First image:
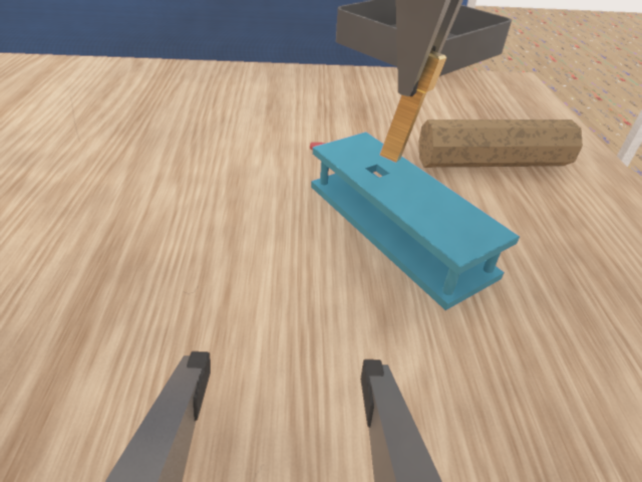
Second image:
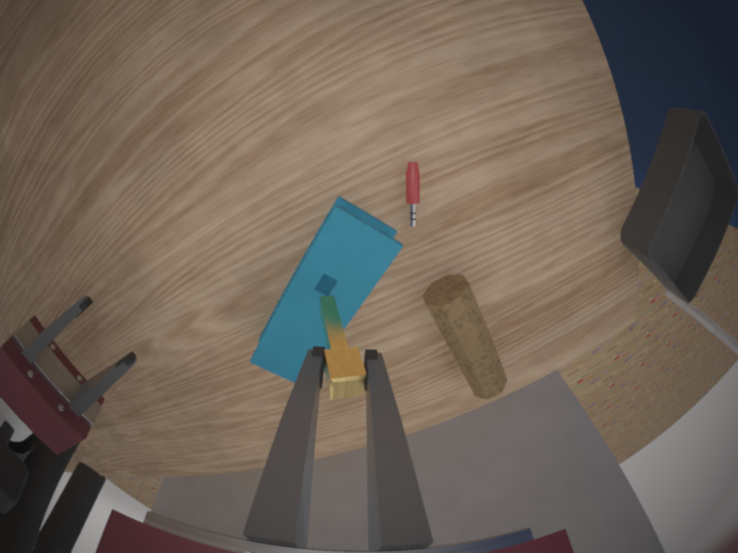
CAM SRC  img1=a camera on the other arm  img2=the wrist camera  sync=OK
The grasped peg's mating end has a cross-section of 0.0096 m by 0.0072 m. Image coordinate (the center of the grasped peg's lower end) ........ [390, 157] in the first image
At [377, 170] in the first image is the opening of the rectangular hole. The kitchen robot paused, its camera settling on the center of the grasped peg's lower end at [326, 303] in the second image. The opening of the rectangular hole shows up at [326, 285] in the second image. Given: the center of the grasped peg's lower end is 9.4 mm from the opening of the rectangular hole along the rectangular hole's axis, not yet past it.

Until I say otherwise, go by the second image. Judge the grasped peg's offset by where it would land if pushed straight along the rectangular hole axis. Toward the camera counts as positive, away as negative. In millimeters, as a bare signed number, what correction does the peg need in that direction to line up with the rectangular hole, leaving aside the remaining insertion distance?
5
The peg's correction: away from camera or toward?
Toward the camera.
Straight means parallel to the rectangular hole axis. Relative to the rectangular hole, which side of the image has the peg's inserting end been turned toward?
Left
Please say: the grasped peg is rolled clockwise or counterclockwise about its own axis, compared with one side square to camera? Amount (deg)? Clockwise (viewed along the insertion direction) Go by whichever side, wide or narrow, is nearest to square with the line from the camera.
11 degrees clockwise
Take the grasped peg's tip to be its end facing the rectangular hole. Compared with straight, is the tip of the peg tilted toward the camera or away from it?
The tip is tilted 6° toward the camera.
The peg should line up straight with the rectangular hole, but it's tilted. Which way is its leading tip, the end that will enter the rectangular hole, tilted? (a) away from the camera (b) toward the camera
b
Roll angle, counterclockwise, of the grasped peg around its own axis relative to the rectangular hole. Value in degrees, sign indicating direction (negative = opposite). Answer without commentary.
27
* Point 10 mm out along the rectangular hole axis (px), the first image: [379, 154]
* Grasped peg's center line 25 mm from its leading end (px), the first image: [407, 110]
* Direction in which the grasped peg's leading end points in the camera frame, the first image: [-0.26, 0.81, 0.53]
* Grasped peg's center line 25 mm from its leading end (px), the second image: [335, 338]
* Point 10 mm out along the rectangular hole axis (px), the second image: [324, 294]
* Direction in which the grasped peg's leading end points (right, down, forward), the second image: [-0.25, -0.54, 0.81]
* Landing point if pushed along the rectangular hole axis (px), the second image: [328, 294]
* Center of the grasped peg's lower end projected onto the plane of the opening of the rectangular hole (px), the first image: [387, 172]
